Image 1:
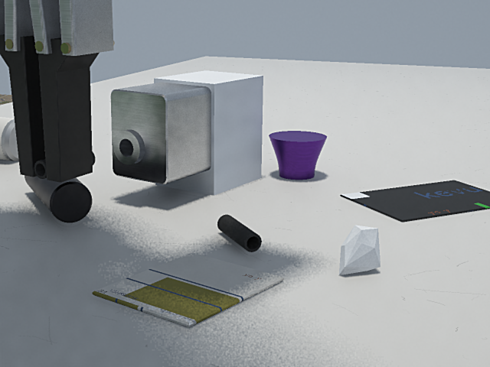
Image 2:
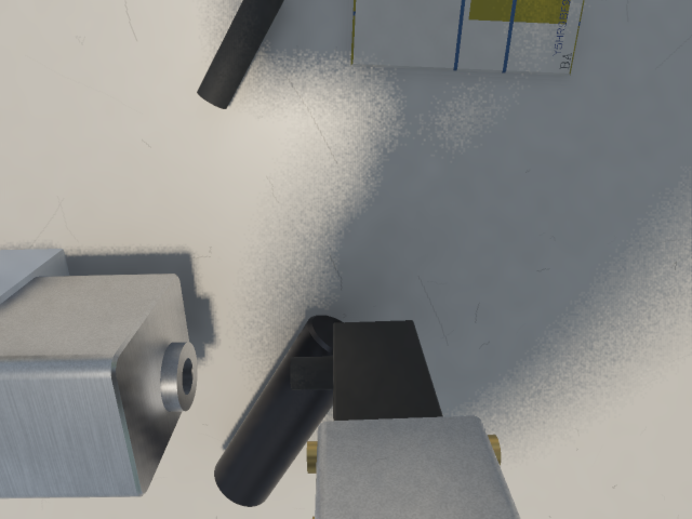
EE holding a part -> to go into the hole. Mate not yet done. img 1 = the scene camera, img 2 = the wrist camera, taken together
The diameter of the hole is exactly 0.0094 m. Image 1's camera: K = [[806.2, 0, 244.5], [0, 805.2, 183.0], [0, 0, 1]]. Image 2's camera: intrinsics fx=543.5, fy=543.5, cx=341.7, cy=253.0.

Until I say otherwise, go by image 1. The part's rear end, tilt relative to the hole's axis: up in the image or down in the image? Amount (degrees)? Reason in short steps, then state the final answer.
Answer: Tip at (88, 157)
30 mm back along its center line: (42, 169)
If it were straight, that would be at (42, 169)
The difference has a component of 0.1 px down in the image
At about 2.22 px/mm, that's 0.1 / 2.22 = 0.0 mm
Its rear end leans asin(0.0 / 30) = 0° that way
=> 0 degrees
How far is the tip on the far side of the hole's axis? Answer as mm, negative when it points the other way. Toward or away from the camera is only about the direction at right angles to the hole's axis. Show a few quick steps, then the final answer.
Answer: Image 1: tip at (88, 157), hole at (126, 147)
Image 2: tip at (292, 373), hole at (187, 376)
Let g be the gap along the axis, d the offset away from image 1's camera, and s the offset downward in image 1
s ≈ 0.3 mm
In image 1 it looks 18.5 mm out along the axis: 0.67 g + 0.74 d = 18.5
In image 2 it looks 26.2 mm out along the axis: 0.96 g + 0.23 d + 0.18 s = 26.2
Solving: g = 27.1 mm, d = 0.4 mm
=> 0.4
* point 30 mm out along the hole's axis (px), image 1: (84, 158)
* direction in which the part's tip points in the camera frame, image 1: [0.54, -0.20, 0.82]
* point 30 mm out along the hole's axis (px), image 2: (302, 374)
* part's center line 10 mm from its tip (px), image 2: (330, 372)
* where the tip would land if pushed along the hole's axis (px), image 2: (188, 375)
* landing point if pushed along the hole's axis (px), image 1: (126, 148)
